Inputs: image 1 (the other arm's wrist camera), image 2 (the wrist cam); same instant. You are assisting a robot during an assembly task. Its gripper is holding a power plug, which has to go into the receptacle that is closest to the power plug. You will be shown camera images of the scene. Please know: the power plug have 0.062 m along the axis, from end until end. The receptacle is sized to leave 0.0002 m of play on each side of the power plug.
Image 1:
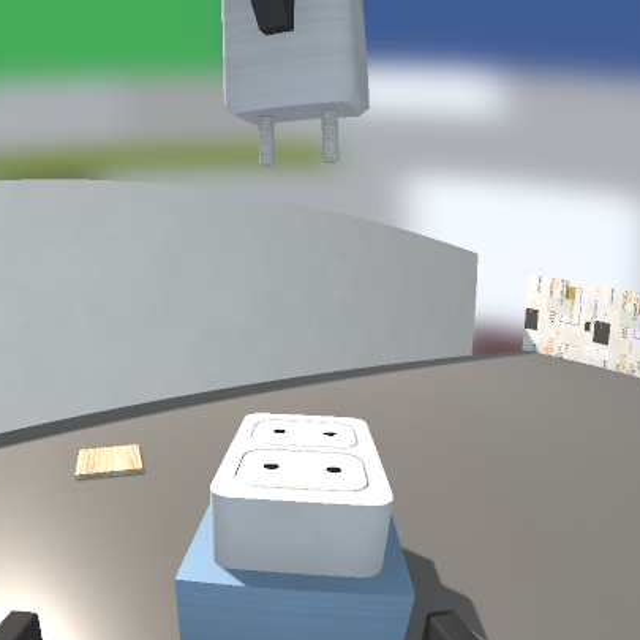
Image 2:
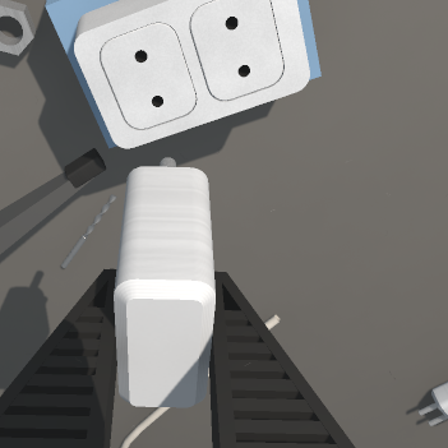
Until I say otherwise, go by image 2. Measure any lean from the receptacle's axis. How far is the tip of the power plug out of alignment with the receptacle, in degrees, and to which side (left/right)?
4.0 degrees, right

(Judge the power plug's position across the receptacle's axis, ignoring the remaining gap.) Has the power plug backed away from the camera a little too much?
No

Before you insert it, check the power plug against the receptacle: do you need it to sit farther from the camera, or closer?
Farther
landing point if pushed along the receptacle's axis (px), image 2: (154, 69)
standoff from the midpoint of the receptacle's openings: 89.7 mm
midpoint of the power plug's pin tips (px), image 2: (167, 193)
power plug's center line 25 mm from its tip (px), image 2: (166, 248)

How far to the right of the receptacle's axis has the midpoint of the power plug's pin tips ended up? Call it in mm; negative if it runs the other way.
2.3

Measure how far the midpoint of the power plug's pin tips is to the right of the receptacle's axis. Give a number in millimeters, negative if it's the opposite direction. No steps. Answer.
2.3

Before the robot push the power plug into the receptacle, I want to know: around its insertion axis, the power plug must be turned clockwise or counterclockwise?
Counterclockwise
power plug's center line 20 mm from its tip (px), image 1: (296, 99)
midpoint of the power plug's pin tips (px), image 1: (298, 163)
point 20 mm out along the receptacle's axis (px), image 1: (305, 403)
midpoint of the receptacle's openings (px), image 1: (302, 468)
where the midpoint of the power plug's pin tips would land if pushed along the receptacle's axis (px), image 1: (293, 463)
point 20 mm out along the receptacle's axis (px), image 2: (151, 101)
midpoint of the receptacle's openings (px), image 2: (149, 79)
